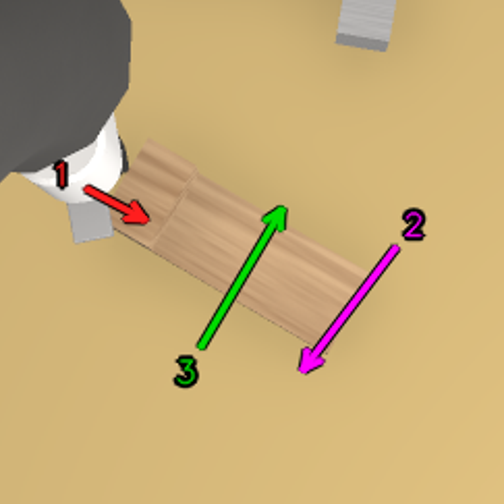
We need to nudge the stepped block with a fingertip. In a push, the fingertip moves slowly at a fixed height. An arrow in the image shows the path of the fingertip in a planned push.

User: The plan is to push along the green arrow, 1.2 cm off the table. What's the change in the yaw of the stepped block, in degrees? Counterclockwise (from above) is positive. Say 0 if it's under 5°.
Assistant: 52
